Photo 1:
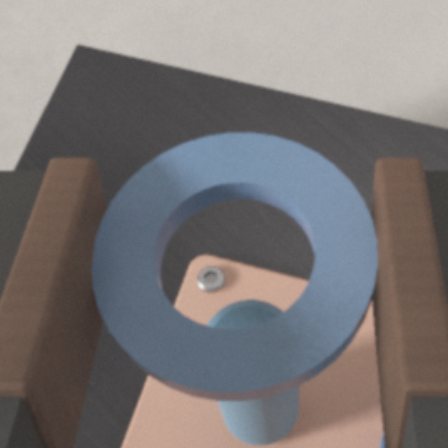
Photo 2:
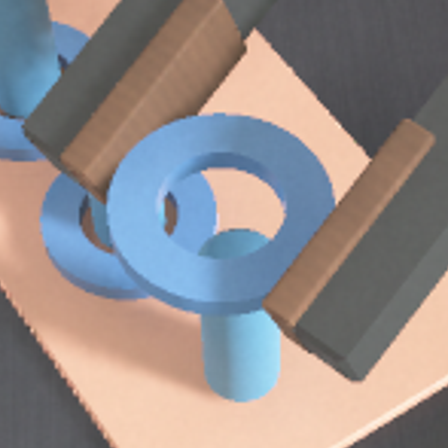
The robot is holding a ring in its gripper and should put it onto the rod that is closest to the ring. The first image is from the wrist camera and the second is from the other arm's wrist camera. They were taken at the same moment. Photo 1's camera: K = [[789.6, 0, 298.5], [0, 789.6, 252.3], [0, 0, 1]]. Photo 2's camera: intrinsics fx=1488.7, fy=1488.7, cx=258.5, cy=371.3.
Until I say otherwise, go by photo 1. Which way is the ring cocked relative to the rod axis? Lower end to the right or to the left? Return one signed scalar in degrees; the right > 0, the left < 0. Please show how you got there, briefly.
Lower end at [237, 267]
10 mm back along its center line: [229, 231]
If it were straight, that would be at [231, 231]
The difference has a component of 2.3 px to the left
At about 8.78 px/mm, that's 2.3 / 8.78 = 0.3 mm
Its tail end leans asin(0.3 / 10) = 2° that way, so its lower end points to the right
=> 2
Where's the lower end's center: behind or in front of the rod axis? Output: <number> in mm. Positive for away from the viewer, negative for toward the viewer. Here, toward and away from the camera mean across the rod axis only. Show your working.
Photo 1: lower end at [237, 267], rod at [249, 341]
Photo 2: lower end at [221, 220], rod at [238, 257]
Let g be the gap along the axis, d the offset away from photo 1's camera, and s the offset to the right in photo 1
s ≈ 0.2 mm
In photo 1 it looks 9.4 mm out along the axis: 0.33 g + 0.94 d = 9.4
In photo 2 it looks 5.8 mm out along the axis: 0.55 g - 0.71 d + 0.43 s = 5.8
Solving: g = 16.0 mm, d = 4.4 mm
=> 4.4
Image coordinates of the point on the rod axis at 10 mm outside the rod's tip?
[244, 316]
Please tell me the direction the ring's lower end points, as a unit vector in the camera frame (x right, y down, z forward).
[0.03, 0.43, 0.90]
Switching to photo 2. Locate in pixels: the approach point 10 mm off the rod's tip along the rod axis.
[237, 223]
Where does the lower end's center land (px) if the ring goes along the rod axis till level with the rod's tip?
[224, 276]
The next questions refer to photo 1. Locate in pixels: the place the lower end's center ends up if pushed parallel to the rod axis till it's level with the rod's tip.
[245, 312]
